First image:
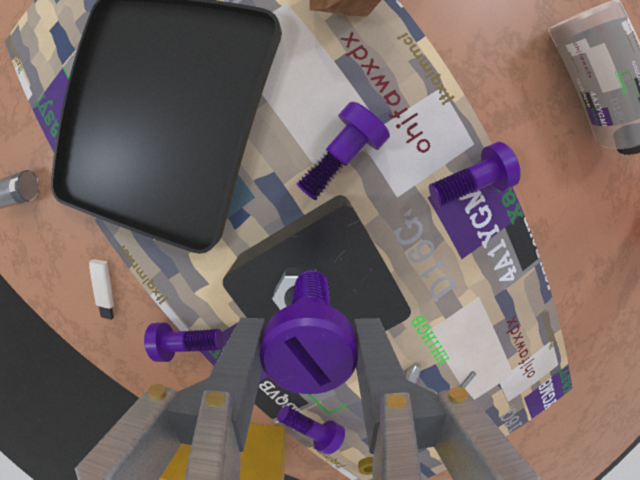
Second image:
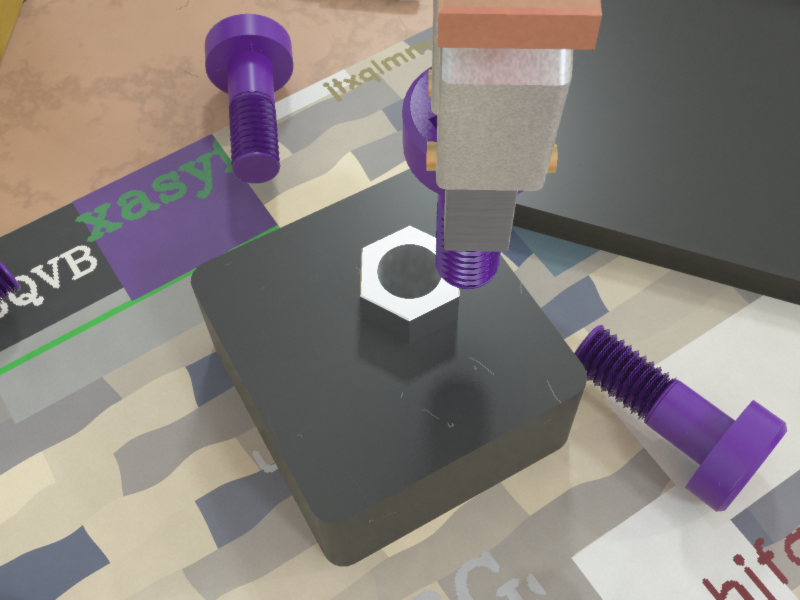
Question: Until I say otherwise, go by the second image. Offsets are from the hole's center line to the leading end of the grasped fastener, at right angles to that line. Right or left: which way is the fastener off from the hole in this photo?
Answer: It's off to the right.
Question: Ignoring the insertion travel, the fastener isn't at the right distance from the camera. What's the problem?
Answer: It's too close to the camera.
